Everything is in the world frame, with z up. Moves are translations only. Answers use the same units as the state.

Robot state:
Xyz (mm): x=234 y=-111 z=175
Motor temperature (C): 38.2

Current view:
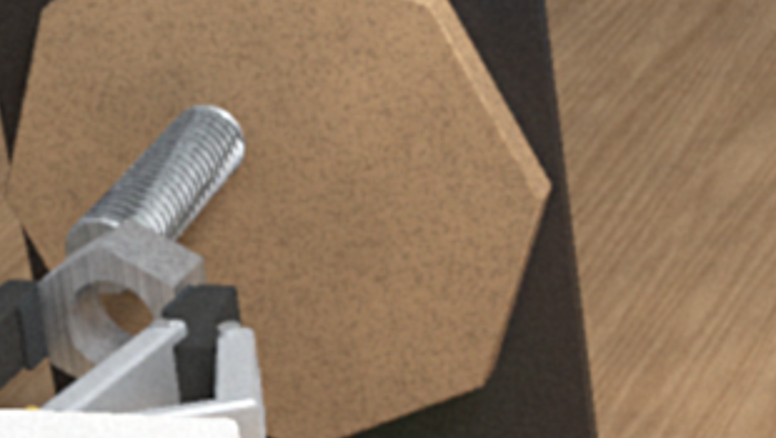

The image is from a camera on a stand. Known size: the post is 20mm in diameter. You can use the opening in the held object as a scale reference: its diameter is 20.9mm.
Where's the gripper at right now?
x=234 y=-111 z=175
